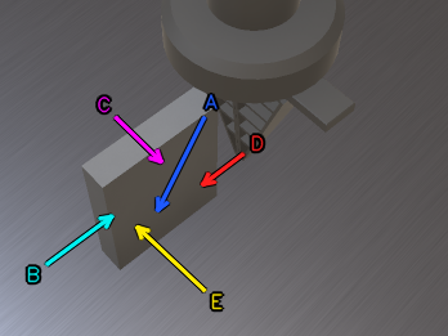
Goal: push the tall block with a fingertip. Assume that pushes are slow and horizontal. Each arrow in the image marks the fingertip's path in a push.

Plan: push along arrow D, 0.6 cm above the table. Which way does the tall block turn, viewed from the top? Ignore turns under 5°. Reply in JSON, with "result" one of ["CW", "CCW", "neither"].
{"result": "neither"}
